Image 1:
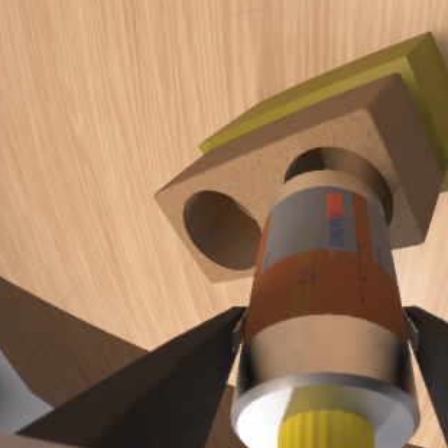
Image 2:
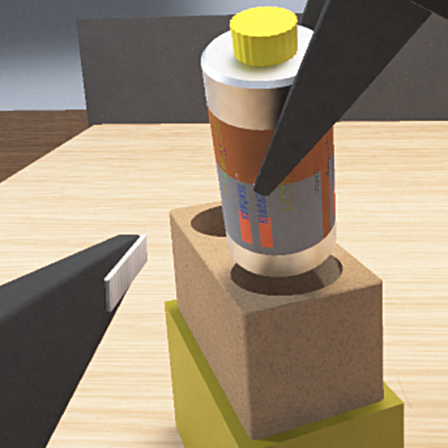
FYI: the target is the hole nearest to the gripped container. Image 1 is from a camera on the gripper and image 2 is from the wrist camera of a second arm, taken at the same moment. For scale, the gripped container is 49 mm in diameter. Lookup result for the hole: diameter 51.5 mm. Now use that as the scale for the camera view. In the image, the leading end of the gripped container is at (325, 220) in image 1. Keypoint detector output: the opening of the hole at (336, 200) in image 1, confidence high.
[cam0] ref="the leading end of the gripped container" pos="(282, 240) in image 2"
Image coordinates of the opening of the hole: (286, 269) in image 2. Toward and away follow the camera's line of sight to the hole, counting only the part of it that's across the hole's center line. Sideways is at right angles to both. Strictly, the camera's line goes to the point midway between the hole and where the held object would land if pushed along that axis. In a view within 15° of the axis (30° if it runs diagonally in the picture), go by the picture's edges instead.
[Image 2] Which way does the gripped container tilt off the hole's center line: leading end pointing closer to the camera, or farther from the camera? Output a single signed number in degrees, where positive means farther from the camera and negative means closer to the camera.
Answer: 21

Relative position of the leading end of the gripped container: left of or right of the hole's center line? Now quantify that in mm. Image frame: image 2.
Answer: Left, 1.3 mm

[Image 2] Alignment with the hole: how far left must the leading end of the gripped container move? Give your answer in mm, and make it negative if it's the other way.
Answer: -1.3
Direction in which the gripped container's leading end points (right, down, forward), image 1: [-0.01, -0.60, 0.80]
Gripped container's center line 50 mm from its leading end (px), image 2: (274, 151)
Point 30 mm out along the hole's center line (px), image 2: (283, 208)
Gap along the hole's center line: 14.7 mm
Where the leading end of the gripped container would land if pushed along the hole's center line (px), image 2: (283, 270)
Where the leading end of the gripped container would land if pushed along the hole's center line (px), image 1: (337, 202)
